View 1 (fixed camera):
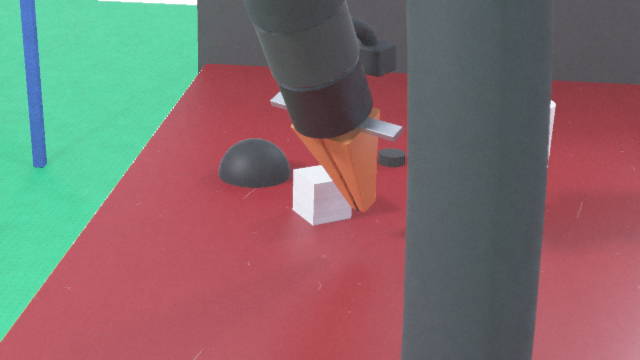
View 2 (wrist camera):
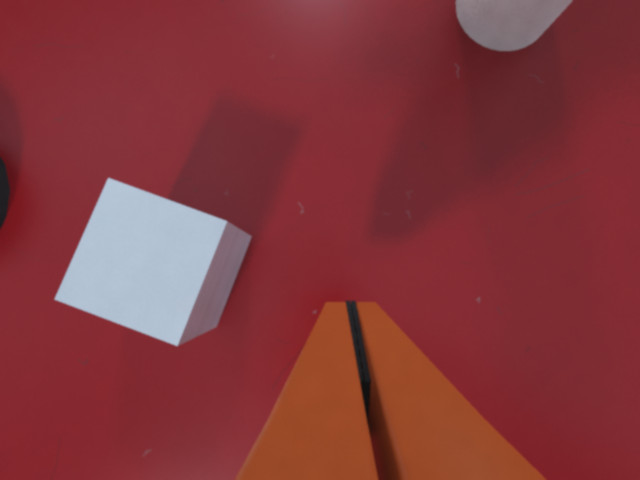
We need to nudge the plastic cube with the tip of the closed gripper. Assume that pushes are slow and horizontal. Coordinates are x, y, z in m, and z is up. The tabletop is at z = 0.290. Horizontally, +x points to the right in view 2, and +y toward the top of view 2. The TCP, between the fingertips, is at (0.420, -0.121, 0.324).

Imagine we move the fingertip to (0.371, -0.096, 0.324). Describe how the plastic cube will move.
It slides, and turns counterclockwise by about 15° (seen from above).

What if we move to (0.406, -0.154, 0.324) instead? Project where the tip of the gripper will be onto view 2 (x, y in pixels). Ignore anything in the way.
(304, 433)
